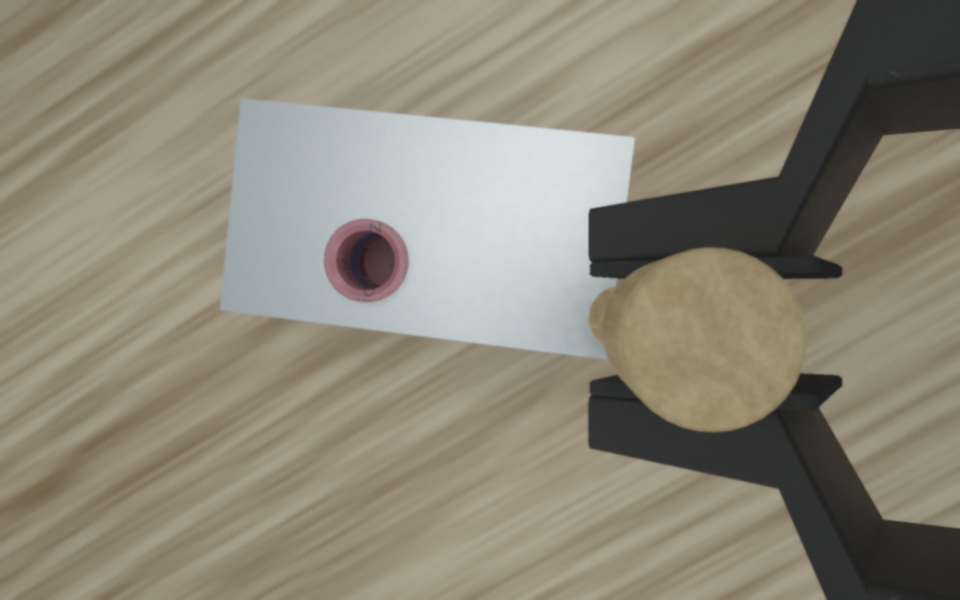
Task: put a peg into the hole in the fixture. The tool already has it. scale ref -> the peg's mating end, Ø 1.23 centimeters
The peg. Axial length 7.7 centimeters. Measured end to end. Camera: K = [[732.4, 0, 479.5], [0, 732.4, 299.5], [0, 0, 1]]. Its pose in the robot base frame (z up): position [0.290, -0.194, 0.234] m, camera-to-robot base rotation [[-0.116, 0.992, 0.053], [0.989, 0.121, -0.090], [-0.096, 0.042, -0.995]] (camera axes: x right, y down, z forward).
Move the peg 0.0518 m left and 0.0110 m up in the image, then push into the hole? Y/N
No. Tilt the peg's back end 2° down in the image, pivoting on its tip. Then make that move, and push it straight in.

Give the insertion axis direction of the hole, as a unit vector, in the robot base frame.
[0.00, 0.00, -1.00]

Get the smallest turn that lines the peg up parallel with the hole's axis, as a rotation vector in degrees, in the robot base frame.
[0, 2, 0]

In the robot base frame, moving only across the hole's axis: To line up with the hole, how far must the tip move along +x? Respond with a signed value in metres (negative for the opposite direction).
-0.0049

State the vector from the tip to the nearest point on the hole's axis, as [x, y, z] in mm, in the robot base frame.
[-4.9, -52.7, 0.0]

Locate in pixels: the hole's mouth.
(364, 260)

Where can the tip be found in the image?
(621, 318)

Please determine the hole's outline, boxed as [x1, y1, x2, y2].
[334, 230, 393, 290]

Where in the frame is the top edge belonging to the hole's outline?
(363, 230)

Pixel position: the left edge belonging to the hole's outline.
(334, 260)

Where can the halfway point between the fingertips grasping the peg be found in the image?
(622, 325)

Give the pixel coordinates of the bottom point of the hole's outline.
(364, 290)

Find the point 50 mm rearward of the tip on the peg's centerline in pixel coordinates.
(663, 328)

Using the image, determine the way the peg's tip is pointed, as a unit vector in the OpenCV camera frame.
[0.09, 0.00, 1.00]

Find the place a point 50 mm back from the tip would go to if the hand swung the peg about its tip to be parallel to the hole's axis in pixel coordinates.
(661, 345)

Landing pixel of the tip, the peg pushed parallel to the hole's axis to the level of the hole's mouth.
(617, 315)

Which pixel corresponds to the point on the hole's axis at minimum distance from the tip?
(352, 260)
